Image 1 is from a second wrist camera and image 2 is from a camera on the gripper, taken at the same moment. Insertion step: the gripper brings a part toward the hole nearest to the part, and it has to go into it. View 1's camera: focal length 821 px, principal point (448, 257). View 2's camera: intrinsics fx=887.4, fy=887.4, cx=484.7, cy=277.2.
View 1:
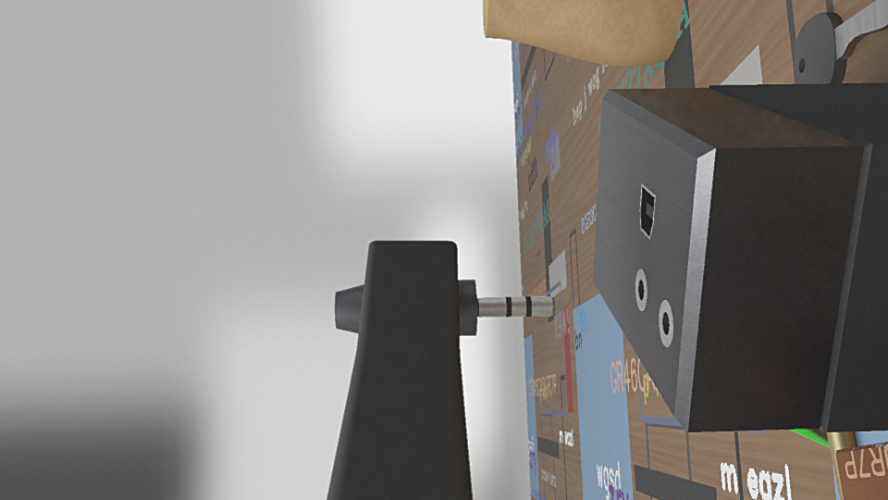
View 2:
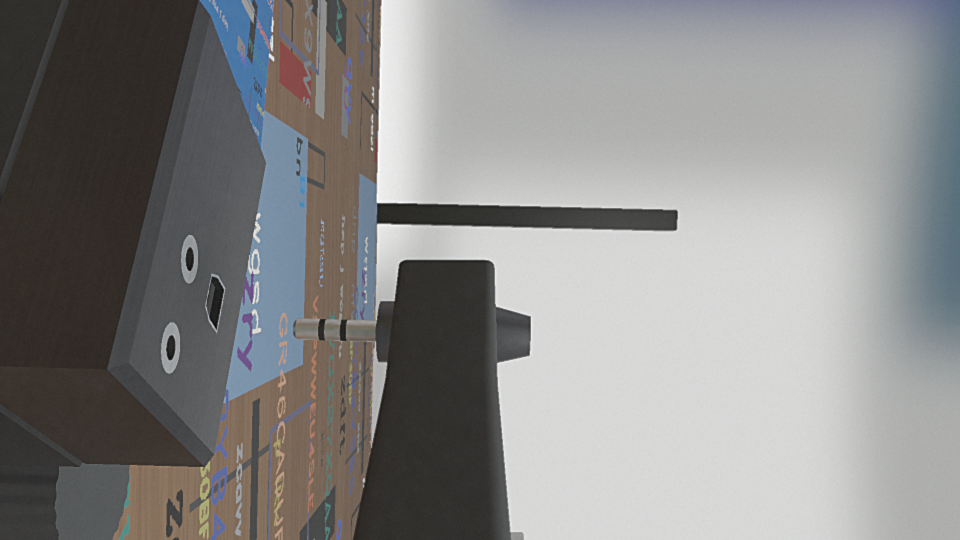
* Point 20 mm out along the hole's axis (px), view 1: (551, 326)
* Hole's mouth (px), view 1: (666, 323)
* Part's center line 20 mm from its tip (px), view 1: (441, 308)
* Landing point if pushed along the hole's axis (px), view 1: (659, 303)
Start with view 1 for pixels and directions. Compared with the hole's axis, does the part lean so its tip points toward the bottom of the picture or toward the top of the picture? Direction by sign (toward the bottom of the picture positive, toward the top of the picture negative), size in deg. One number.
0.2
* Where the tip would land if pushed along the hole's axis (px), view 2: (179, 325)
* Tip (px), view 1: (554, 306)
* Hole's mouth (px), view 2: (170, 347)
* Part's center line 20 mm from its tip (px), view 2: (416, 332)
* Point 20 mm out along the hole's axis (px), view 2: (295, 351)
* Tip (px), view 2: (294, 328)
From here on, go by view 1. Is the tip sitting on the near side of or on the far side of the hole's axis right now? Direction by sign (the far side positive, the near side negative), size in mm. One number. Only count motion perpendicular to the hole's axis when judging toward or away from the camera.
3.6
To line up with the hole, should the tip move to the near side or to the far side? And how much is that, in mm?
3.6 mm to the near side
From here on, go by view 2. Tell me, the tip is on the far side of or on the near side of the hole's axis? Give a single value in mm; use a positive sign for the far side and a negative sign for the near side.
3.6
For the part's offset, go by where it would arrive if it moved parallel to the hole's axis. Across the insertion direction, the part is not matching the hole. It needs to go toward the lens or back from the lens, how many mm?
Toward the lens, 3.6 mm.
